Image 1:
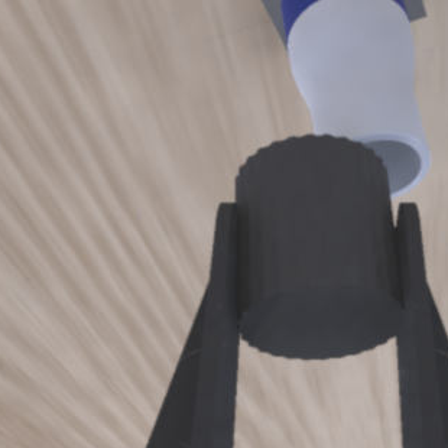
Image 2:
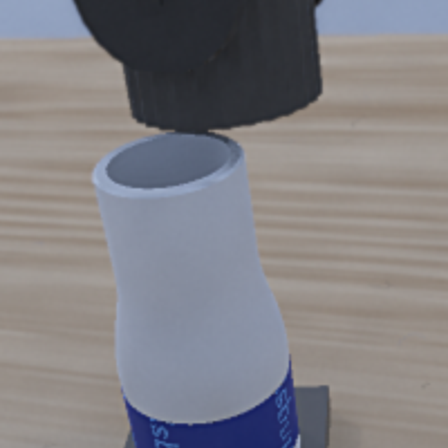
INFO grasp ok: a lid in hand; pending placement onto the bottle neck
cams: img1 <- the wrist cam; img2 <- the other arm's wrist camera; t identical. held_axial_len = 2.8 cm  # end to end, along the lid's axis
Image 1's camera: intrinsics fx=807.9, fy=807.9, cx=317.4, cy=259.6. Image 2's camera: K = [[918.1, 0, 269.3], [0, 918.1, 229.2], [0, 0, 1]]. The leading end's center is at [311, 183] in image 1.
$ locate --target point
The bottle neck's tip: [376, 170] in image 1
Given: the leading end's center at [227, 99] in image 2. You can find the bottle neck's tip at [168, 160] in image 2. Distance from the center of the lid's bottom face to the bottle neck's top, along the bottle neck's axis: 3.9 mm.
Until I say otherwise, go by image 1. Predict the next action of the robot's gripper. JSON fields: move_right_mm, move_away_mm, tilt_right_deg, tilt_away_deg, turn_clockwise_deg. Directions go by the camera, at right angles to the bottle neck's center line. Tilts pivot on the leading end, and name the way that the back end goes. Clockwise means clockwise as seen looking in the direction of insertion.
{"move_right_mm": 11.8, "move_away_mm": 4.8, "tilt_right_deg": 4, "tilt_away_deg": -1, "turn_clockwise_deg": 0}

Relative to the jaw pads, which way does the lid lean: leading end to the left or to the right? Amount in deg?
4 degrees left
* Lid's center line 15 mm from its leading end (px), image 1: [317, 256]
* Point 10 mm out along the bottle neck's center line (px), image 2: [155, 88]
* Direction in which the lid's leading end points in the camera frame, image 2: [0.12, 0.90, 0.42]
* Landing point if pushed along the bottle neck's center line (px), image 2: [230, 125]
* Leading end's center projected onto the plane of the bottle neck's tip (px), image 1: [308, 166]
